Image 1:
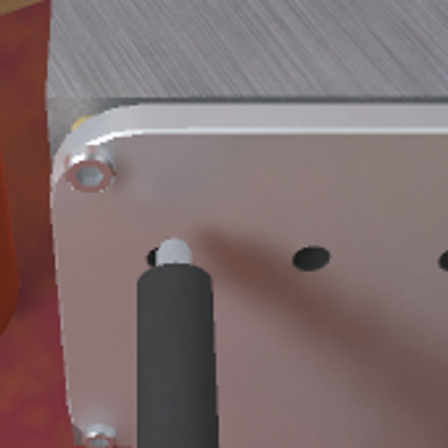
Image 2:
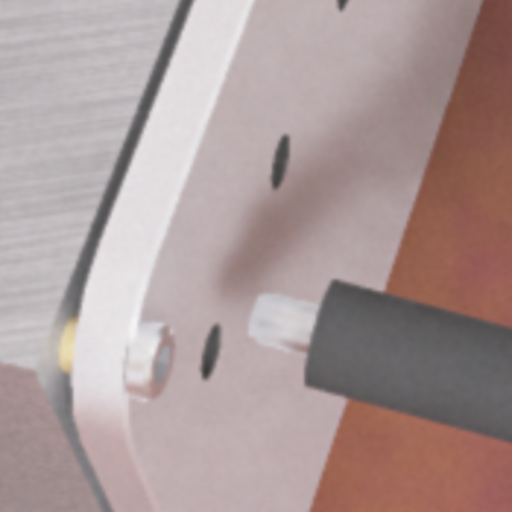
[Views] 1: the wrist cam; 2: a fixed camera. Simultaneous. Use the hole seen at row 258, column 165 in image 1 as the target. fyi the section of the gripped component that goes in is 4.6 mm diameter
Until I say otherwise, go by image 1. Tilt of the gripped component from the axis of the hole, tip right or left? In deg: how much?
Right, 0.2°
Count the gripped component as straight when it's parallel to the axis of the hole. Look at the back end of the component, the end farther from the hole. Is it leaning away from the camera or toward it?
Away
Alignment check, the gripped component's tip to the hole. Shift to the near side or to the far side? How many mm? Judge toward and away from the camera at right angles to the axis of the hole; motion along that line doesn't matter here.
Far side, 8 mm
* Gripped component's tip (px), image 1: (173, 246)
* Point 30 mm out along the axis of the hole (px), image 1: (169, 440)
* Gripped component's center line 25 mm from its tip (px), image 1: (177, 416)
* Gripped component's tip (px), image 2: (254, 314)
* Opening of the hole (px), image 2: (211, 352)
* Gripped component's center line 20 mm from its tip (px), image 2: (475, 375)
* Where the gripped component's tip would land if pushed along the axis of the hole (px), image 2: (199, 302)
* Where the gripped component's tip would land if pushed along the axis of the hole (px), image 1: (172, 218)
